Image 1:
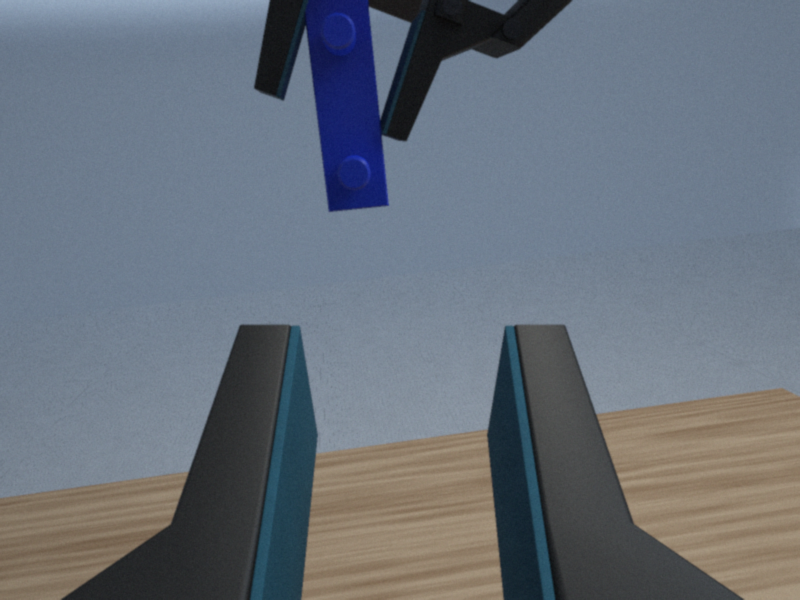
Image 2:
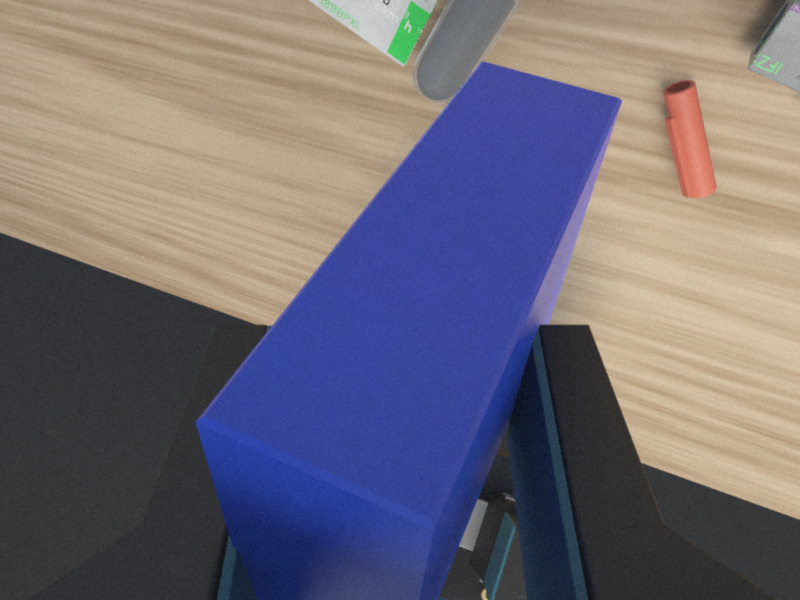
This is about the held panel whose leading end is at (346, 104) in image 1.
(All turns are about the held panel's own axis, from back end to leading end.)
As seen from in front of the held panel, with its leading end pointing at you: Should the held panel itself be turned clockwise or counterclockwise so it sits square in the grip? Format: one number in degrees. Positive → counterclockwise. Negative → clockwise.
-24.3

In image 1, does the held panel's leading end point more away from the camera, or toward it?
Toward

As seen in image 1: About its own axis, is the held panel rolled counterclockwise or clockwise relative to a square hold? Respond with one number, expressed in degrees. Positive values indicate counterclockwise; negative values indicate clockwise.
24.3

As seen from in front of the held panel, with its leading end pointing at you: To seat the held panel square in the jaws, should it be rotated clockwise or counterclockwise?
Clockwise

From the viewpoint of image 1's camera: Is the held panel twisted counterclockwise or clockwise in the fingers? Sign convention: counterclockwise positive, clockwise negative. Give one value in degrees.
24.3
